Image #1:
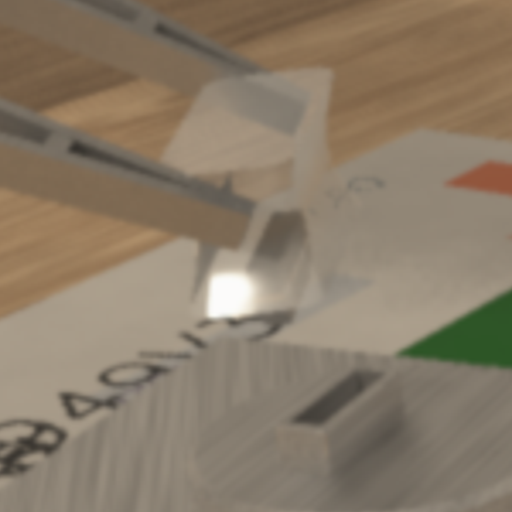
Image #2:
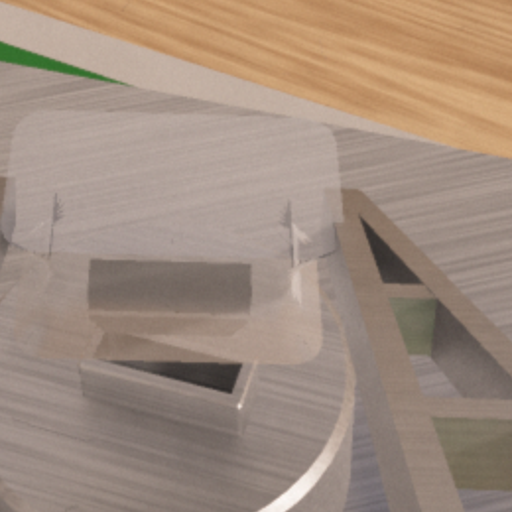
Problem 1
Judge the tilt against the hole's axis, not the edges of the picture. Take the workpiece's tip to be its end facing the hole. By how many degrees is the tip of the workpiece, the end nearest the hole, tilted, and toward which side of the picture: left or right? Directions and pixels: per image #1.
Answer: 5.9° to the right
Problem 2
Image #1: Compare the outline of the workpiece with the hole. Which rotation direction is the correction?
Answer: Clockwise
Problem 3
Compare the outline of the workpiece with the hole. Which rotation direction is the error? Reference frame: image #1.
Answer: Counterclockwise
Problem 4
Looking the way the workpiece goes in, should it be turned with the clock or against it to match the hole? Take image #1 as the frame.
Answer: With it
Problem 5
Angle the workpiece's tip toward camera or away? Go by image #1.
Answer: toward
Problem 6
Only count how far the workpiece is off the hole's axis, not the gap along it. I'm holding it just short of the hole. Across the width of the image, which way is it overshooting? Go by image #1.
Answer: To the left.
